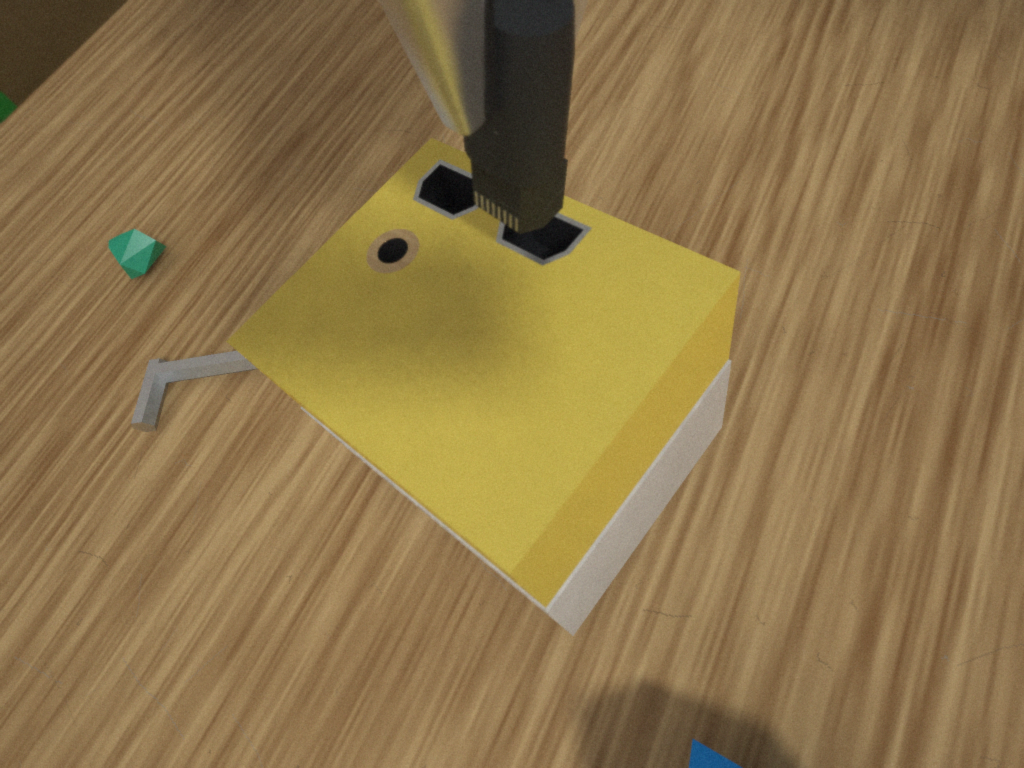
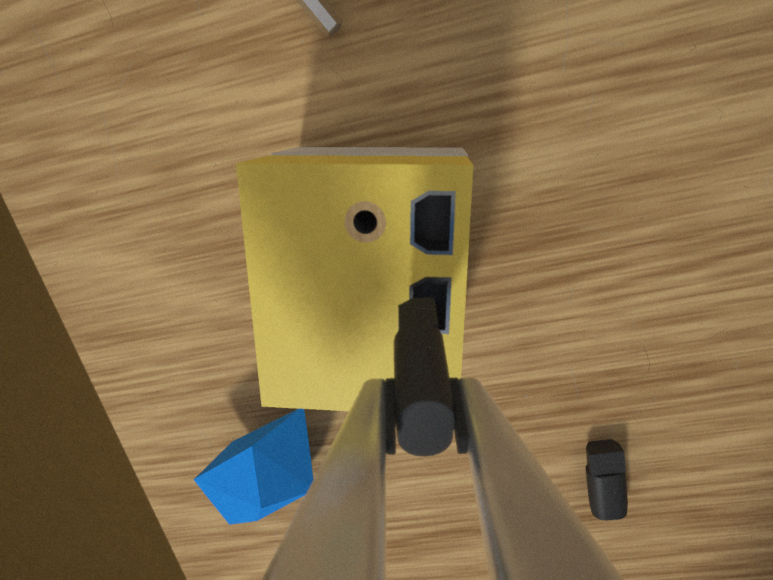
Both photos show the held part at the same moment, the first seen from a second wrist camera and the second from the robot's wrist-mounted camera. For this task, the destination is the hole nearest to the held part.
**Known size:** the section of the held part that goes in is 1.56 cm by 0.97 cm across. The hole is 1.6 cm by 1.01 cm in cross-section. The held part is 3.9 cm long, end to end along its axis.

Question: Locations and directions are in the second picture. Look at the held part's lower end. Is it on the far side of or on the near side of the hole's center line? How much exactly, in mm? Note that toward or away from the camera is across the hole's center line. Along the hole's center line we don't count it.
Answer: 0 mm

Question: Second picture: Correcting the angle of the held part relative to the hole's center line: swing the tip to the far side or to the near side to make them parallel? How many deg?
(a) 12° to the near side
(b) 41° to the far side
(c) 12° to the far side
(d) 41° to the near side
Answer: c

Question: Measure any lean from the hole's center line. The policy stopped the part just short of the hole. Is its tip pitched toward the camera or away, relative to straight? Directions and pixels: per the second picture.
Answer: Its tip is pitched toward the camera.

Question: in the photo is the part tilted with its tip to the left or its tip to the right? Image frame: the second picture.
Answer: left

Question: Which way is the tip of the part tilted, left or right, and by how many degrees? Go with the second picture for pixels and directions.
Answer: Left, 6 degrees

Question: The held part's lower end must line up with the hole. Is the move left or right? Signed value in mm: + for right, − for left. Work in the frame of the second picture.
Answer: 4

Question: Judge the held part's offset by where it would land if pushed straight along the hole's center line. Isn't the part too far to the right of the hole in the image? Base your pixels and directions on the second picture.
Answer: No
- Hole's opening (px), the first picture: [537, 232]
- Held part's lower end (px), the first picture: [513, 203]
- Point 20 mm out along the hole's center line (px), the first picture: [516, 156]
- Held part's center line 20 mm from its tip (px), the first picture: [513, 116]
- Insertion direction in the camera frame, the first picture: [0.22, 0.47, 0.86]
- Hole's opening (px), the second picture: [429, 305]
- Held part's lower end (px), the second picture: [415, 320]
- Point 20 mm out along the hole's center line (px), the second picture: [428, 333]
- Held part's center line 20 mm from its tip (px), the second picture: [419, 368]
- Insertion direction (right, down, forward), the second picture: [0.10, -0.34, 0.94]
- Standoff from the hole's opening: 12 mm
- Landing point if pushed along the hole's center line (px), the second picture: [417, 305]
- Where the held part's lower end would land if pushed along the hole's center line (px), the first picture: [526, 245]

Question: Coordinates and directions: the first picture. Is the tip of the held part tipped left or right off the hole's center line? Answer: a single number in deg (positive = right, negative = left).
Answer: -12

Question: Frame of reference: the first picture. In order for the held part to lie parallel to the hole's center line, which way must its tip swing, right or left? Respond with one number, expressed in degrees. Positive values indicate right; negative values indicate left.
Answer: 12
